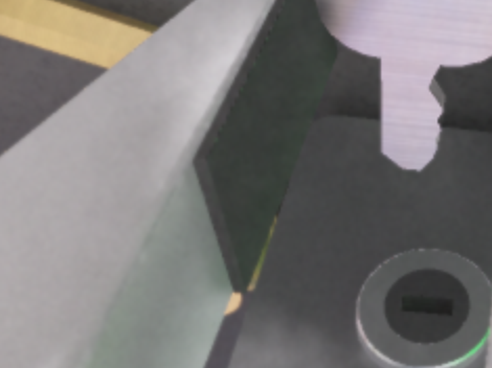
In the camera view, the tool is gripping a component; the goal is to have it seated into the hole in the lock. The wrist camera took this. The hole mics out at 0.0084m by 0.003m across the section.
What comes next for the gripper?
Swing the component's rear end 3° farther from the camera, pivoting on its leading end. Shift the component 0.0034 m right and 0.0022 m farther from the camera. Then guide it straight in.
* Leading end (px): (413, 162)
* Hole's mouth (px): (427, 305)
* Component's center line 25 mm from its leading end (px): (416, 29)
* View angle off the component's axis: 38°
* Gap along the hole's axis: 0.0380 m
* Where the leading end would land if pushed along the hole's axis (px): (404, 316)
